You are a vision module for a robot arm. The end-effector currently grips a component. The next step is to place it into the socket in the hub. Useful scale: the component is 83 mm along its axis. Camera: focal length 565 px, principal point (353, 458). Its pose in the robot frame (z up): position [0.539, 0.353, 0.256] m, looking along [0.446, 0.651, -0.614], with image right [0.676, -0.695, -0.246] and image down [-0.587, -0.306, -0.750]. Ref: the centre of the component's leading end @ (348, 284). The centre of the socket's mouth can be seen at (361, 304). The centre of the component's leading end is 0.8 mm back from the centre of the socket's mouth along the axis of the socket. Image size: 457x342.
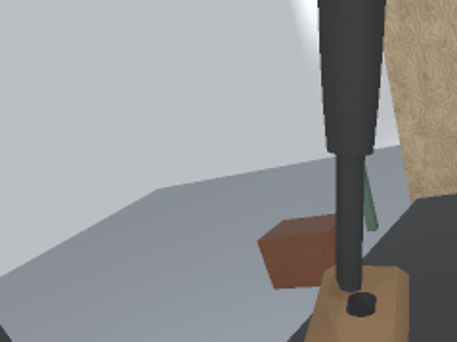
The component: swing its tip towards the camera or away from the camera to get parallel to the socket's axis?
Away

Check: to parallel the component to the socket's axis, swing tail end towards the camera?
Yes

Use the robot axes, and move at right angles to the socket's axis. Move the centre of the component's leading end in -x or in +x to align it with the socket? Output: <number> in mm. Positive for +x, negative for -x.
-1

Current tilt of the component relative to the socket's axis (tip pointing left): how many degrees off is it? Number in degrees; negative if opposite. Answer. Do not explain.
0.6

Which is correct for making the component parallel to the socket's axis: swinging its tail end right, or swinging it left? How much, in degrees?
Left, 0.6°

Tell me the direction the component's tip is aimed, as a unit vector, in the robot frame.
[-0.23, 0.14, -0.96]

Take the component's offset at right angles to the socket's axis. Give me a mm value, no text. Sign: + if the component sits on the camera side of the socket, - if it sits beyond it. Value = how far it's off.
-3

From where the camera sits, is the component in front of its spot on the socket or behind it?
behind

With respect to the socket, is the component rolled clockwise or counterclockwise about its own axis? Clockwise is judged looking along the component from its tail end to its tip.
Counterclockwise

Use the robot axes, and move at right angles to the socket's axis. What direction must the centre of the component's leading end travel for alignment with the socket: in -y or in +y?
-y

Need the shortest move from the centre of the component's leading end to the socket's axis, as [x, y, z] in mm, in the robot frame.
[-1.3, -3.1, -0.4]
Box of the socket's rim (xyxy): [345, 292, 376, 316]
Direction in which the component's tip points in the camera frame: [-0.02, 0.82, 0.58]
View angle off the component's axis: 71.9°
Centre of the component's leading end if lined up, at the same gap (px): (361, 296)
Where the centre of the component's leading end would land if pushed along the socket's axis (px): (348, 291)
